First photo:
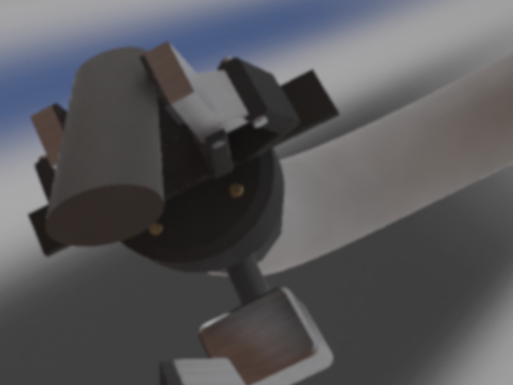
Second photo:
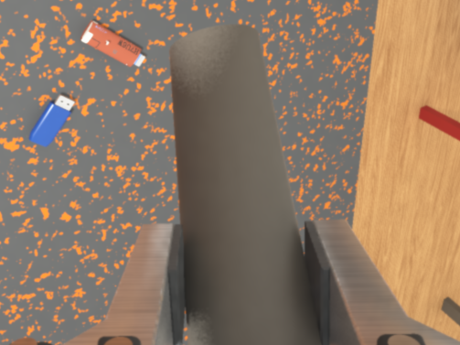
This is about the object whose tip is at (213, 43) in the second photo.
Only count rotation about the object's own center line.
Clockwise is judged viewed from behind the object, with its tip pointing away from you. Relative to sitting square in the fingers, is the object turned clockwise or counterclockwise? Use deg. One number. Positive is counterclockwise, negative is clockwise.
+10.6
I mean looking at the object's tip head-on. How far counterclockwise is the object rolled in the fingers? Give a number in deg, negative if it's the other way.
-10.6
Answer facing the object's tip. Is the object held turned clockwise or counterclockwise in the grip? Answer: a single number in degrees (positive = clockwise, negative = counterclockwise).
+10.6
